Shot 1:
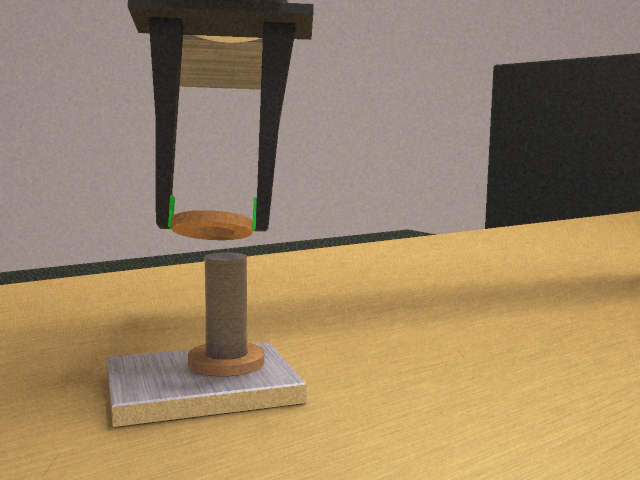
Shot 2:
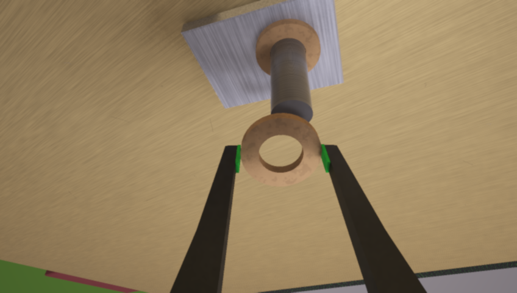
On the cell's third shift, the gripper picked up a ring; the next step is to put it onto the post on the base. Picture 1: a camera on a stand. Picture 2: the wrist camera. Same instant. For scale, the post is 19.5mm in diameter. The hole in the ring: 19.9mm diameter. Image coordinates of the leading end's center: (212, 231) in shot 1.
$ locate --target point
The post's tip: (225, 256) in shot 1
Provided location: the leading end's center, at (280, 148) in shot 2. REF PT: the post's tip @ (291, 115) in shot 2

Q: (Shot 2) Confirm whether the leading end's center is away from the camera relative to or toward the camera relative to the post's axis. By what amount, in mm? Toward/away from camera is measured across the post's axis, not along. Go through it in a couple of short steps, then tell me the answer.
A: Shot 2: leading end at (280, 148), post at (291, 115)
Shot 1: leading end at (212, 231), post at (225, 256)
Let g be the gap along the axis, d the offset away from shot 2's camera, and s the offset to the right in shot 2
s ≈ -5.8 mm
In shot 2 it looks 14.7 mm out along the axis: 0.73 g + 0.68 d + 0.02 s = 14.7
In shot 1 it looks 11.1 mm out along the axis: 0.98 g - 0.18 d = 11.1
Solving: g = 12.8 mm, d = 8.0 mm
Answer: away, 8.0 mm
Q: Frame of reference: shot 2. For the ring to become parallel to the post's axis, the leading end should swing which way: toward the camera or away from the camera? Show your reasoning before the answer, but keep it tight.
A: Leading end at (280, 148)
10 mm back along its center line: (281, 160)
If it were straight, that would be at (280, 166)
The difference has a component of 4.7 px toward the camera
At about 1.28 px/mm, that's 4.7 / 1.28 = 3.7 mm
Its back end leans asin(3.7 / 10) = 22° that way, so its leading end points away from the camera
Answer: toward
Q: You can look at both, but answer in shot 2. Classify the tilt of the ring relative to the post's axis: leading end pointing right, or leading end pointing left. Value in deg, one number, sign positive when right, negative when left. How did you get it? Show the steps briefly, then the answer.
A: Leading end at (280, 148)
10 mm back along its center line: (281, 160)
If it were straight, that would be at (280, 166)
The difference has a component of 1.2 px right
At about 2.31 px/mm, that's 1.2 / 2.31 = 0.5 mm
Its back end leans asin(0.5 / 10) = 3° that way, so its leading end points left
Answer: -3
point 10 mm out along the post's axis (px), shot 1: (225, 234)
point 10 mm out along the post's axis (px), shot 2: (292, 132)
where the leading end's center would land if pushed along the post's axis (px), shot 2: (279, 127)
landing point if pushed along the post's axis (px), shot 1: (212, 259)
